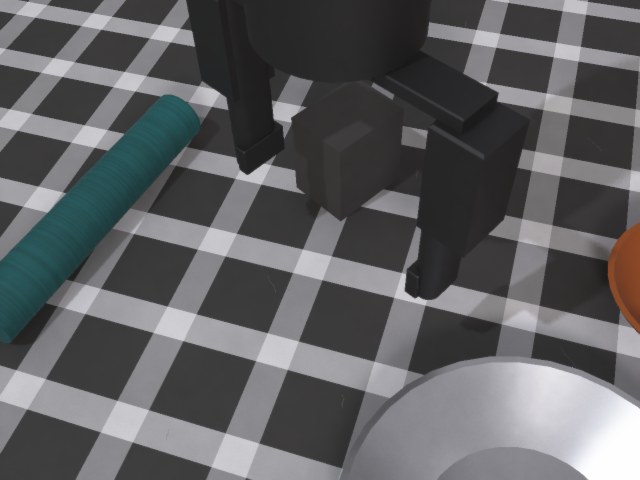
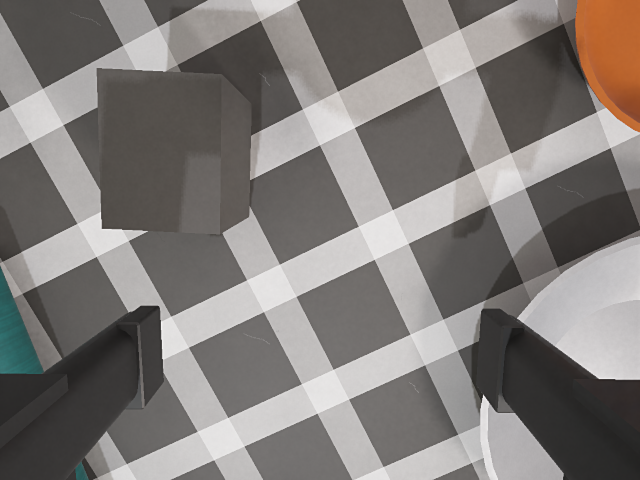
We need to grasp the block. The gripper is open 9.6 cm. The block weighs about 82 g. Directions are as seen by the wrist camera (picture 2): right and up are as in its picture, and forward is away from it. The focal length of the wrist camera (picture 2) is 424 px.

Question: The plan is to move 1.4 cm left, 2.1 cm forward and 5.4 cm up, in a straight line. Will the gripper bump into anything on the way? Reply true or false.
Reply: true

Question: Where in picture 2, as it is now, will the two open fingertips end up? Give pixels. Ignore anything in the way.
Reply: [146, 178] and [417, 180]

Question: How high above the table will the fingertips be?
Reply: 3.1 cm

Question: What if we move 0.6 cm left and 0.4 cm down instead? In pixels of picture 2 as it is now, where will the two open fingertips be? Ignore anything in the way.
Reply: [143, 359] and [458, 362]

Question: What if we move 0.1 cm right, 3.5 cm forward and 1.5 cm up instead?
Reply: [198, 282] and [445, 284]

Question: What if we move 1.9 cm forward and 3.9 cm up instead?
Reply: [183, 218] and [457, 220]

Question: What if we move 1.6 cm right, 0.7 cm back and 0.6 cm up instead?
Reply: [209, 328] and [542, 331]

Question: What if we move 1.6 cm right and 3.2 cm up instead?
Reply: [216, 239] and [531, 242]
